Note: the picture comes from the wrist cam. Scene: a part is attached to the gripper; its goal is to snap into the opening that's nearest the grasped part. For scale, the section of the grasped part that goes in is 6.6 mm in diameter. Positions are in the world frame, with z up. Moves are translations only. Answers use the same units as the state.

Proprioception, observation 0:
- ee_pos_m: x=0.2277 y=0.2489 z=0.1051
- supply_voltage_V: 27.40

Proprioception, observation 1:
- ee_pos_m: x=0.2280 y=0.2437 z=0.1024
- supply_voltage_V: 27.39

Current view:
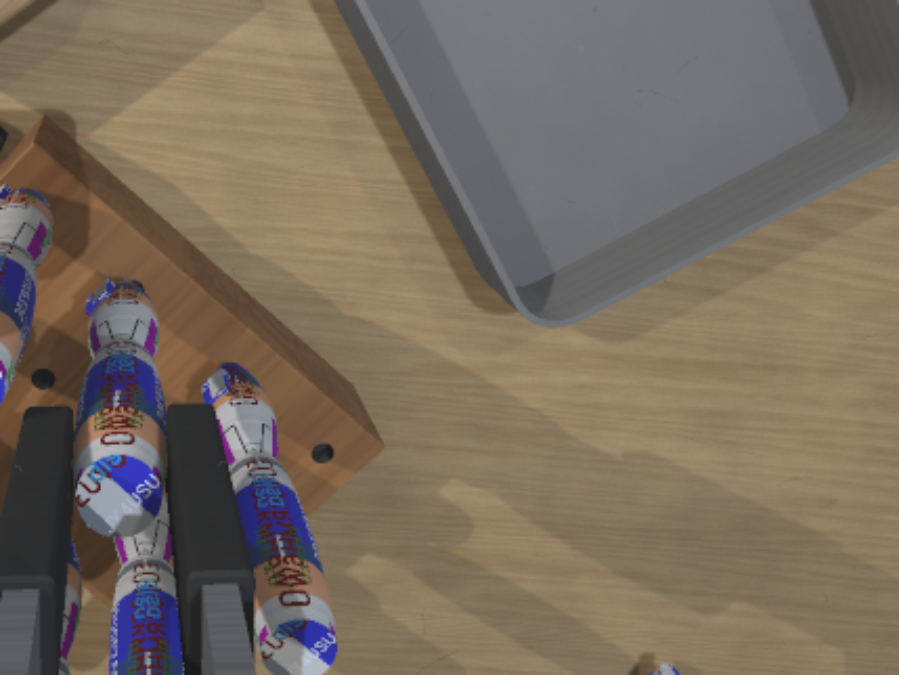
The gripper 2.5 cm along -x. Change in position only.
x=-0.0250 y=0.0000 z=0.0000
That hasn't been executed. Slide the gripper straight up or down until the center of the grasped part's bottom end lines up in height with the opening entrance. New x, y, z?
x=0.2280 y=0.2437 z=0.1008
